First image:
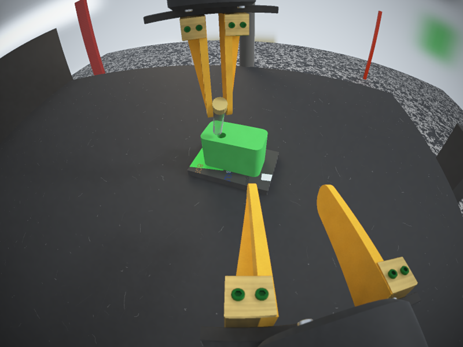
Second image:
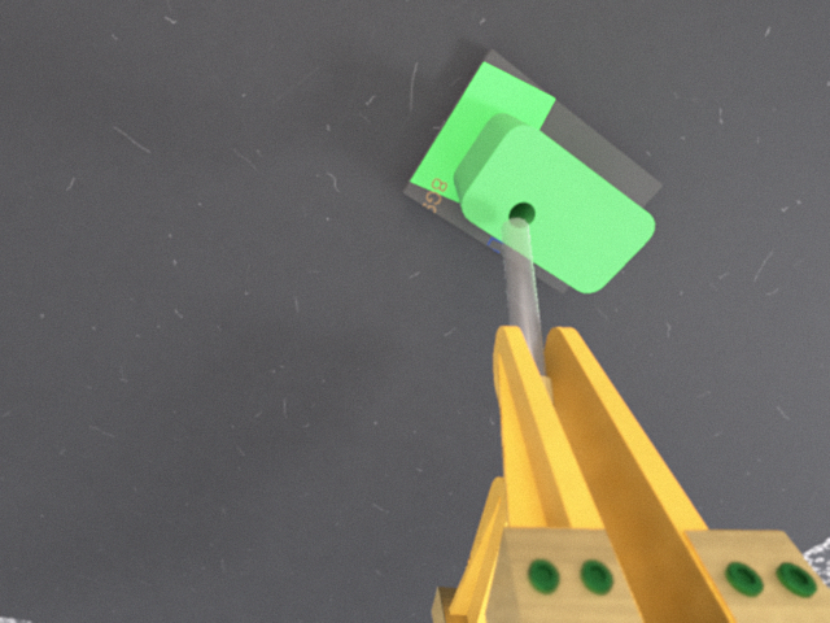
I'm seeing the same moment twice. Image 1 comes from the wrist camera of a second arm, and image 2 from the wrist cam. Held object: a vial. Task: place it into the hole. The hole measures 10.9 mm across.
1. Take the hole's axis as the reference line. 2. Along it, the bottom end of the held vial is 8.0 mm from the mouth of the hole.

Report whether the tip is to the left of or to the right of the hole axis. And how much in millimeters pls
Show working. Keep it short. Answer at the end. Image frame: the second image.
Tip at [514, 225], hole at [522, 215]
Gap along the axis ≈ 8.0 mm
Pushed straight in, it lands at [510, 218]
Its miss has a component of 11.2 px to the left
Scale that way ≈ 2.47 px/mm
Offset = 11.2 / 2.47 = 4.5 mm
=> Left, 4.5 mm
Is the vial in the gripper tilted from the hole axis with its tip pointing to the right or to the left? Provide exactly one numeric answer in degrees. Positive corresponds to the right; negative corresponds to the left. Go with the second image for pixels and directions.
1
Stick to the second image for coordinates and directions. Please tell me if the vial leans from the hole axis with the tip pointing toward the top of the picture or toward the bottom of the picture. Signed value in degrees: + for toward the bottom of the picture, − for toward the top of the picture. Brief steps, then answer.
Tip at [514, 225]
30 mm back along its center line: [521, 294]
If it were straight, that would be at [533, 256]
The difference has a component of 45.8 px toward the bottom of the picture
At about 2.66 px/mm, that's 45.8 / 2.66 = 17.2 mm
Its back end leans asin(17.2 / 30) = 35° that way, so its tip points toward the top of the picture
=> -35
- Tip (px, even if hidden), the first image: [217, 131]
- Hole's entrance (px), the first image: [221, 135]
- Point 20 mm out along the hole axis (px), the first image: [220, 121]
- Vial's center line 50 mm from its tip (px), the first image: [219, 113]
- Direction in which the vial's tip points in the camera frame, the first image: [-0.10, 0.12, 0.99]
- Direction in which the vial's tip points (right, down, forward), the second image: [0.01, -0.91, 0.41]
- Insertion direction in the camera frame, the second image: [0.00, -0.51, 0.86]
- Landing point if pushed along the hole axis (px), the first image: [217, 136]
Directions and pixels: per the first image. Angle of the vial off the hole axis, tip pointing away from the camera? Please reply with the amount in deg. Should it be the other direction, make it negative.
35
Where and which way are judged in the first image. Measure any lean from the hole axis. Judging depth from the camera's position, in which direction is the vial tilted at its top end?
Toward the camera's position
